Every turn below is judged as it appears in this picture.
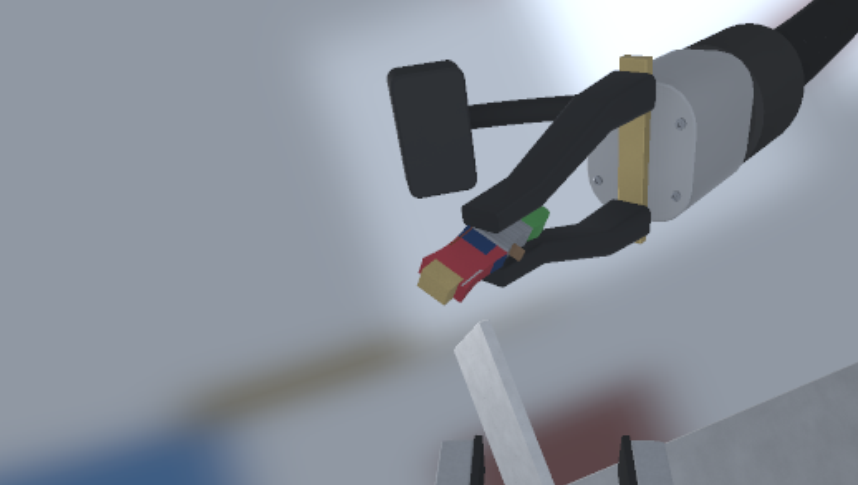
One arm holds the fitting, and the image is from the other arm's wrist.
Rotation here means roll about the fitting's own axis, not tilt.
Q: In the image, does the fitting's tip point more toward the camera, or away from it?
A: Toward

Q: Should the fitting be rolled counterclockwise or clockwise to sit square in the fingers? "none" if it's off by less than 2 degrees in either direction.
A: Counterclockwise
